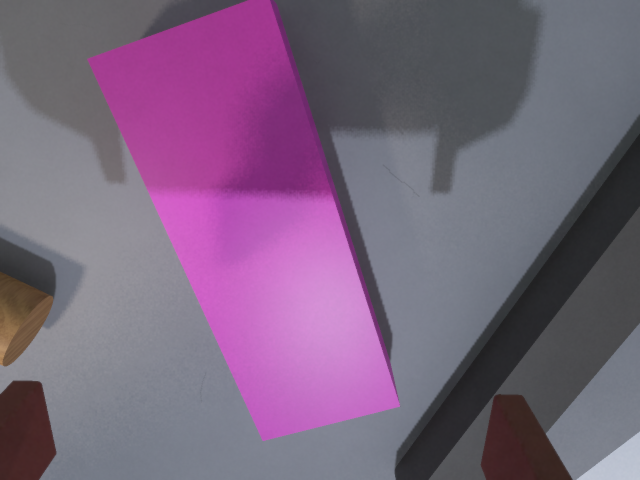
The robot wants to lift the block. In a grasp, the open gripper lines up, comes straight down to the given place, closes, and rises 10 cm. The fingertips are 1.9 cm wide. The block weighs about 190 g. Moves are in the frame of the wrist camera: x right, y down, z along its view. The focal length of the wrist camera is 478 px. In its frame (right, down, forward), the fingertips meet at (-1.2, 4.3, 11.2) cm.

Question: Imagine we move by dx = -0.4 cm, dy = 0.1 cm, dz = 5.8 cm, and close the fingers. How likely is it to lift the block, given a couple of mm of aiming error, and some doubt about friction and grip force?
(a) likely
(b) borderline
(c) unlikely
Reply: b

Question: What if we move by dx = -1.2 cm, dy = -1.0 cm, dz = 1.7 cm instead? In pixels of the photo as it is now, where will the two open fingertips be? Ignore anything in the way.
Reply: (40, 359) and (418, 369)

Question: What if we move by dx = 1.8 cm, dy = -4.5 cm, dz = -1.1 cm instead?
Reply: (108, 224) and (590, 239)

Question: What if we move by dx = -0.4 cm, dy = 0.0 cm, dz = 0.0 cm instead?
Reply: (35, 418) and (471, 430)
